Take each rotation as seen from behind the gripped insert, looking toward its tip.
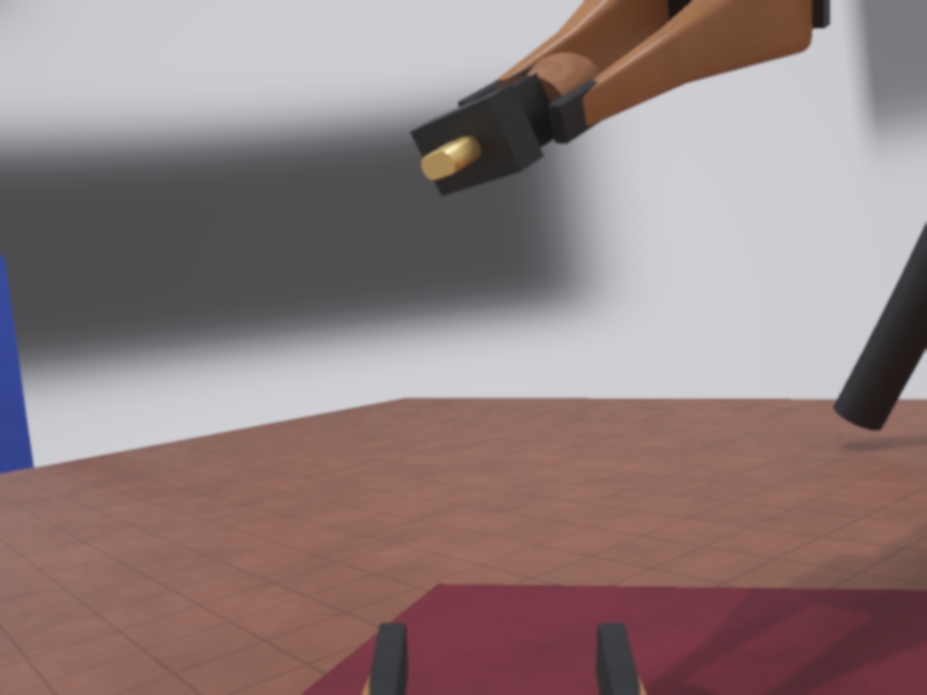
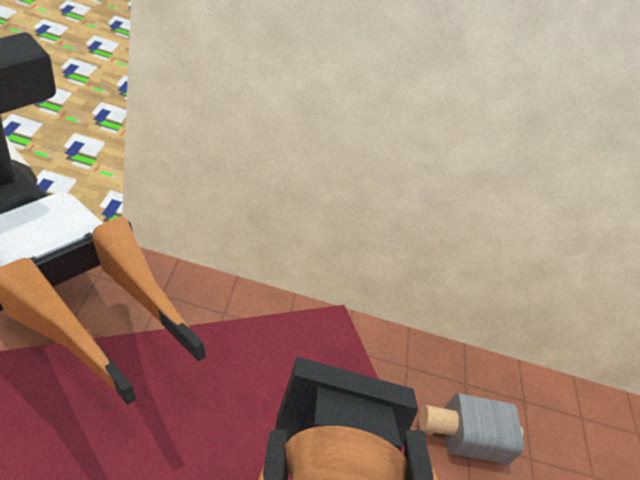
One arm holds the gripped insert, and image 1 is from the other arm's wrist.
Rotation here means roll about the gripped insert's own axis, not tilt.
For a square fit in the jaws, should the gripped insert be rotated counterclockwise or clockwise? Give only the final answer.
Counterclockwise
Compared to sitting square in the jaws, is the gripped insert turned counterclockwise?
No
